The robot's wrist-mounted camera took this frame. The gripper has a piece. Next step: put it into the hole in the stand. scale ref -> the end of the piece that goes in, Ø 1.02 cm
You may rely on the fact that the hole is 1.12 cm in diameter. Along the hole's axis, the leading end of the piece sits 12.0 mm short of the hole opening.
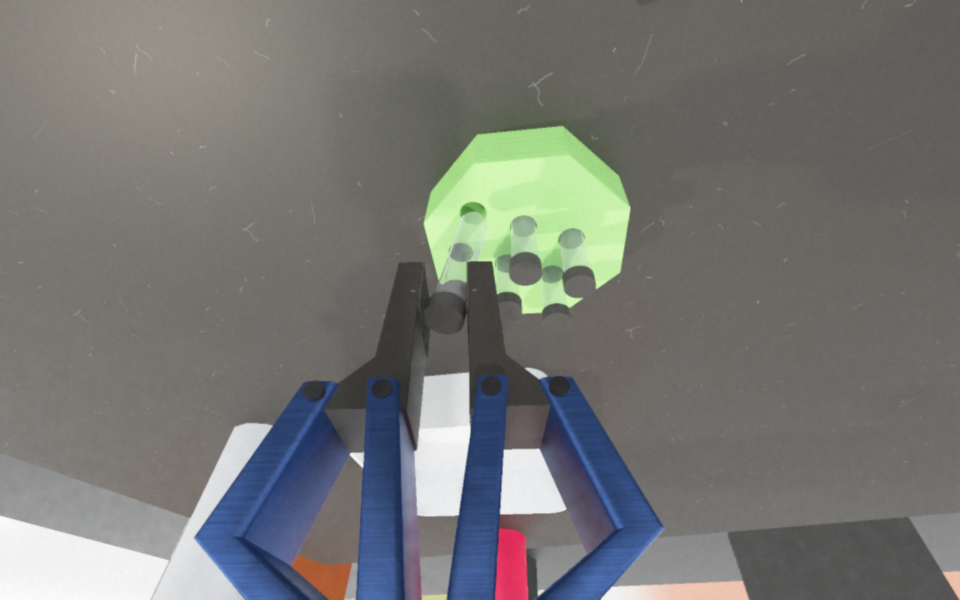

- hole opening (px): (473, 213)
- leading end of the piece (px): (474, 222)
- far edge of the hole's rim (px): (472, 224)
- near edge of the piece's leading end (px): (475, 212)
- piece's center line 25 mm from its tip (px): (461, 262)
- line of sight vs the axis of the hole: 34°
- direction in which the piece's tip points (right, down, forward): [0.16, -0.67, 0.72]
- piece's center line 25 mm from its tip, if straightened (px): (470, 265)
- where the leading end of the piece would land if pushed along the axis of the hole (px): (475, 204)
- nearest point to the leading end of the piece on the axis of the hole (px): (471, 231)

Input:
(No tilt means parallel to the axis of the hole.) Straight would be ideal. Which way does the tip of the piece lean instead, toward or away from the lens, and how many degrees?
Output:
Away from the lens, 3°

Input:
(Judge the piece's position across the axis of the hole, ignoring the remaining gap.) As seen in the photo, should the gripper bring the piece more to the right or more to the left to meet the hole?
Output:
It should bring it more to the left.

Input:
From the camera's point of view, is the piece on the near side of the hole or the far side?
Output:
The near side.

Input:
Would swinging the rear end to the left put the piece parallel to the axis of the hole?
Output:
no
